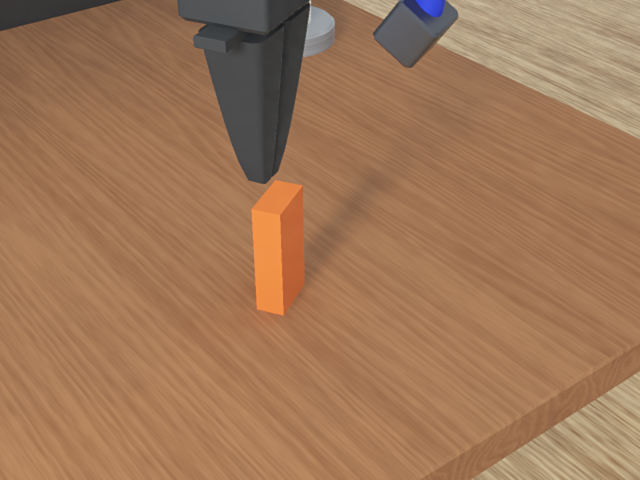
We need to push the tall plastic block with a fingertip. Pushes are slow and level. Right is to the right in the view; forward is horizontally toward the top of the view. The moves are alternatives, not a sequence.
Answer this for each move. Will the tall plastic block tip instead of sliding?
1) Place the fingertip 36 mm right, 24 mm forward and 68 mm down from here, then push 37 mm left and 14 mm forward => Yes
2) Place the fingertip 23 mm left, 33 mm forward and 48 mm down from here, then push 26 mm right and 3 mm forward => Yes
